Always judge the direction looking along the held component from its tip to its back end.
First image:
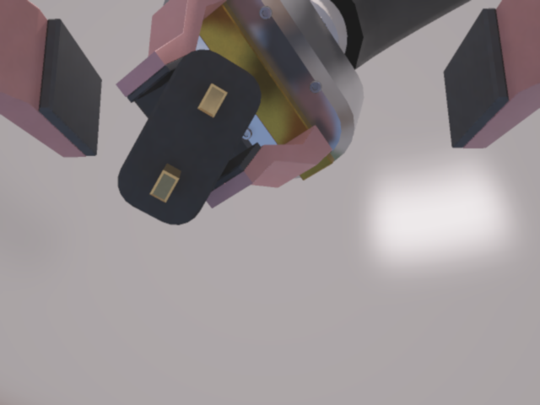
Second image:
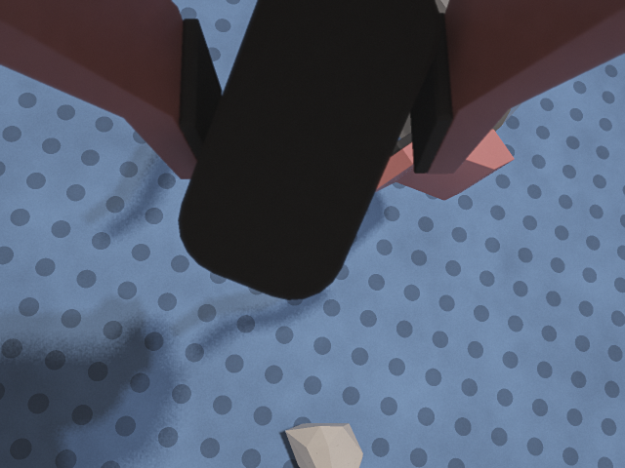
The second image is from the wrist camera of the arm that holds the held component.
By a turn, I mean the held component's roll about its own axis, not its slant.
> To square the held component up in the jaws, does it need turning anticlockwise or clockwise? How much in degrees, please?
Clockwise, 24°
